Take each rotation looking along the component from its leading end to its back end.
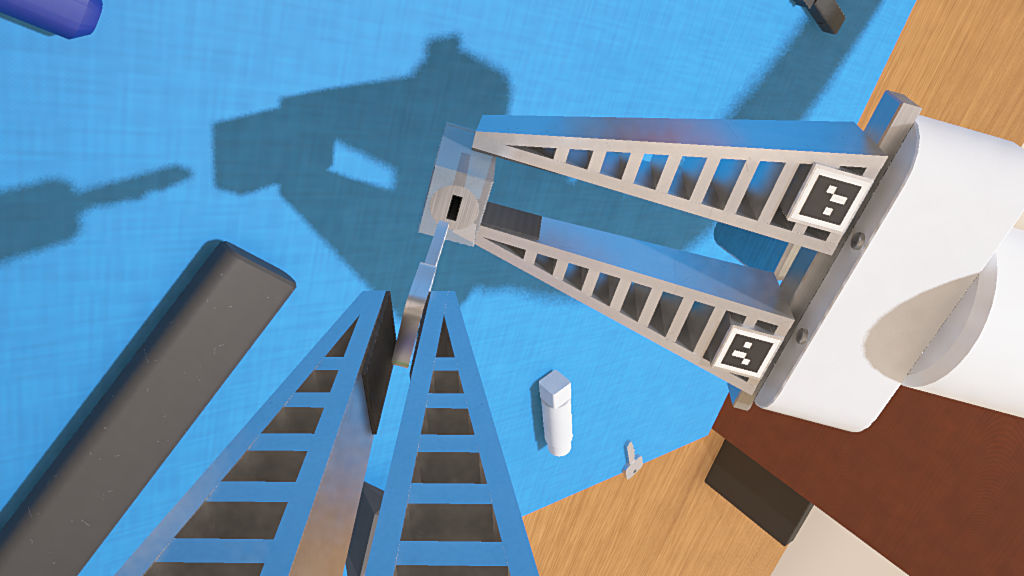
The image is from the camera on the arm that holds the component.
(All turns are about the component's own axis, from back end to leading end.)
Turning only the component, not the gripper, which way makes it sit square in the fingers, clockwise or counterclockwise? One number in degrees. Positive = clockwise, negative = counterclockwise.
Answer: 16
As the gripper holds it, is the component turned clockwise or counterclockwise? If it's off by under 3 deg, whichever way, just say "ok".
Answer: Counterclockwise
